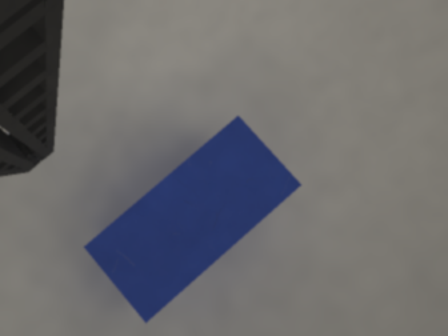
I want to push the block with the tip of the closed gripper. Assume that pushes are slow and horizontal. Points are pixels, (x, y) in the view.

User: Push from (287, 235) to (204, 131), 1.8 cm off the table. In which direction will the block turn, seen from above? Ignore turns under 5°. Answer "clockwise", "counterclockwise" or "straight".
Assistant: counterclockwise

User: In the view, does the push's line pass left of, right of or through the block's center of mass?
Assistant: Right of it

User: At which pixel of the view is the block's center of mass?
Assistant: (185, 217)

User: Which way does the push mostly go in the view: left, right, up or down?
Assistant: up
